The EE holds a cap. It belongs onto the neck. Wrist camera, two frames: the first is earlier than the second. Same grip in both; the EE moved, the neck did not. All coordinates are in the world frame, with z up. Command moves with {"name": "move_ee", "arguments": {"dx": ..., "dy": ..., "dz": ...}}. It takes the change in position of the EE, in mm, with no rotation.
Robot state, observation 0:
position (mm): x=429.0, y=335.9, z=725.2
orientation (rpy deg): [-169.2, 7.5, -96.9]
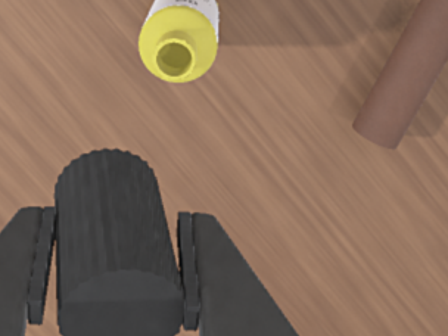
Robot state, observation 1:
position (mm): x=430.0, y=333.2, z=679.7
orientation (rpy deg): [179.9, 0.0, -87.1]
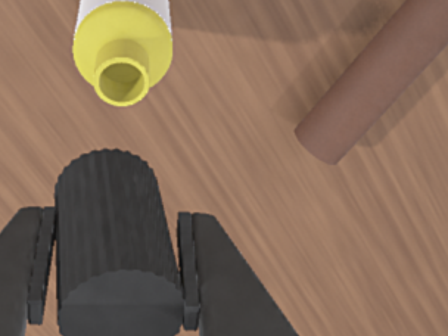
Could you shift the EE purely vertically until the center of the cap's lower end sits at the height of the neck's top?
{"name": "move_ee", "arguments": {"dx": 0.0, "dy": 0.0, "dz": -40.5}}
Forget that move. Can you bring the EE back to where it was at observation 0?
{"name": "move_ee", "arguments": {"dx": -1.0, "dy": 2.7, "dz": 45.5}}
